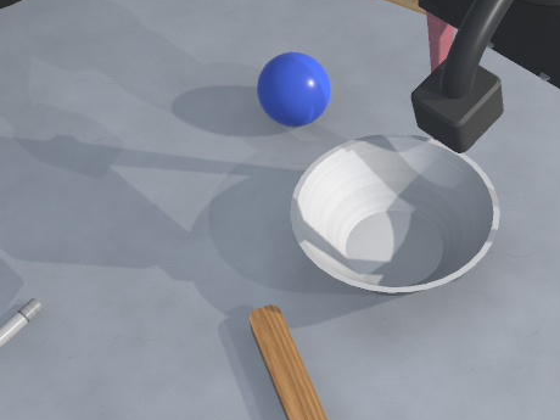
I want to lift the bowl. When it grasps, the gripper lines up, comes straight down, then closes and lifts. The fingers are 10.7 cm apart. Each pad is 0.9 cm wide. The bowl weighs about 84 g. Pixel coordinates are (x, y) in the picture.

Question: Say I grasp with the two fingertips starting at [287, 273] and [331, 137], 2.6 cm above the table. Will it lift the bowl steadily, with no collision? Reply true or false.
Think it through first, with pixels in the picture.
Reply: Way in: clear.
The fingers overlap it by 1.4 cm from their tips.
They meet a corner or a slope.
That's too steep for friction to hold.
Answer: false
